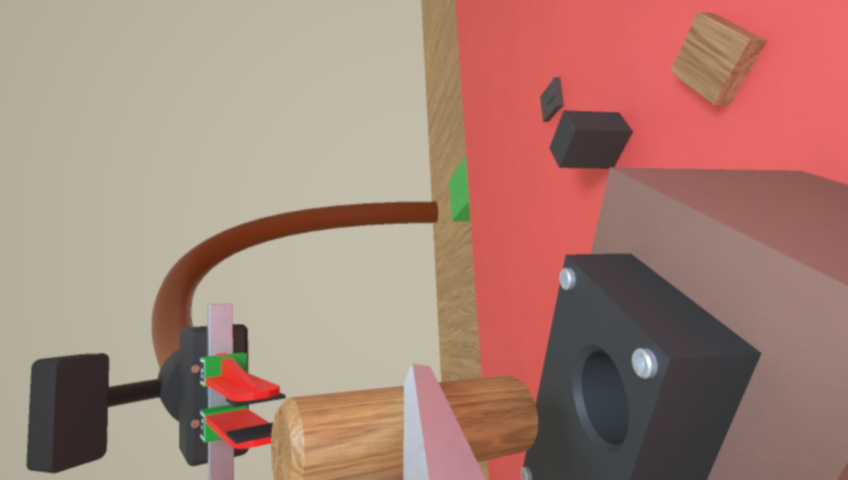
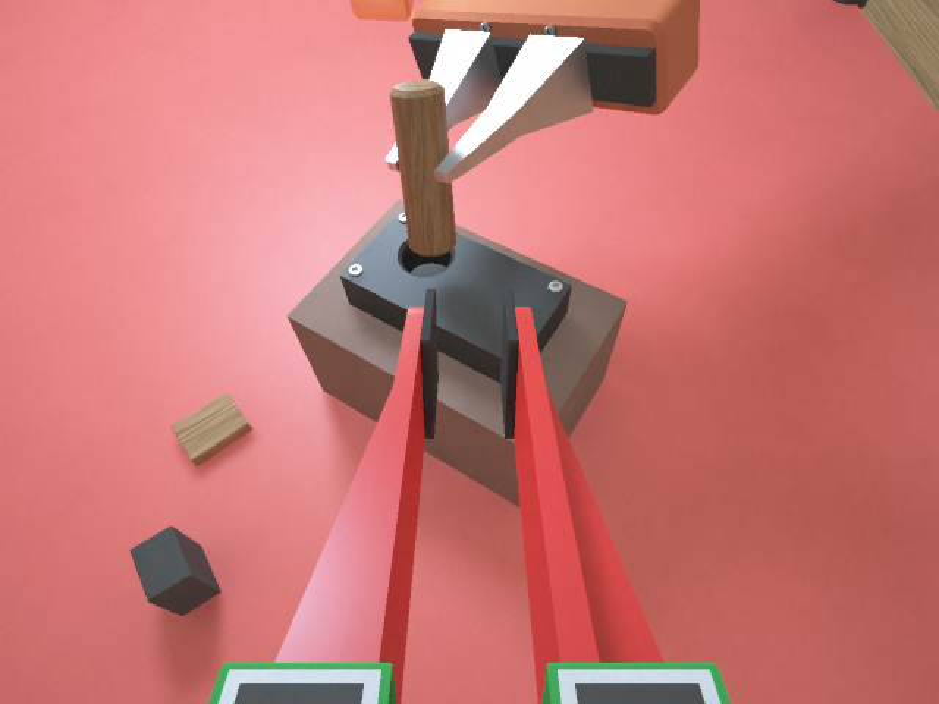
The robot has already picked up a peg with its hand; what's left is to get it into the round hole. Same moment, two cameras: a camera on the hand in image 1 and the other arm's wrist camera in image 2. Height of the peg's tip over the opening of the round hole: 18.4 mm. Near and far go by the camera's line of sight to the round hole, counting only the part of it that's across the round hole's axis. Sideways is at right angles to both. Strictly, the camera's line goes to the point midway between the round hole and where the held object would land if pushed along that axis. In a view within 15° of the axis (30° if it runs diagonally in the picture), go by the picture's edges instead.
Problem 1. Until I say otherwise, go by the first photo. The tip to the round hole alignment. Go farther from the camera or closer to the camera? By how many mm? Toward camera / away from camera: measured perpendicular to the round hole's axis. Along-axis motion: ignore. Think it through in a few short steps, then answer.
The first photo: tip at [516, 412], round hole at [597, 396]
The second photo: tip at [433, 247], round hole at [426, 254]
Let g be the gap along the axis, d the offset away from the first photo's camera, and s the offset downward in the first photo
s ≈ 2.4 mm
In the first photo it looks 22.5 mm out along the axis: 0.88 g + 0.48 d = 22.5
In the second photo it looks 2.5 mm out along the axis: 0.67 g - 0.74 d + 0.06 s = 2.5
Solving: g = 18.3 mm, d = 13.4 mm
Final answer: 13.4 mm closer
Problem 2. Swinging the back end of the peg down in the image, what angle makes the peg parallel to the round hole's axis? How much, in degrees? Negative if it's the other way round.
-3
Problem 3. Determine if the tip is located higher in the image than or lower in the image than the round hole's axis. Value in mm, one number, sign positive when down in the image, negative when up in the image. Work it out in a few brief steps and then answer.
Tip at [516, 412], round hole at [597, 396]
Gap along the axis ≈ 18.4 mm
Pushed straight in, it lands at [576, 407]
Its miss has a component of 9.1 px down in the image
Scale that way ≈ 3.83 px/mm
Offset = 9.1 / 3.83 = 2.4 mm
Final answer: 2.4
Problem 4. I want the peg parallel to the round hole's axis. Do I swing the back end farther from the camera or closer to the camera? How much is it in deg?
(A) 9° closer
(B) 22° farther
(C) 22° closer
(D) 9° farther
B
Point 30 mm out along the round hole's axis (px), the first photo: [490, 404]
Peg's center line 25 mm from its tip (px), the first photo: [444, 423]
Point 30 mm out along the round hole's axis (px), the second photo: [419, 208]
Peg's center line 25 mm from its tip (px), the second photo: [427, 192]
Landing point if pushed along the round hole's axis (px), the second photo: [436, 274]
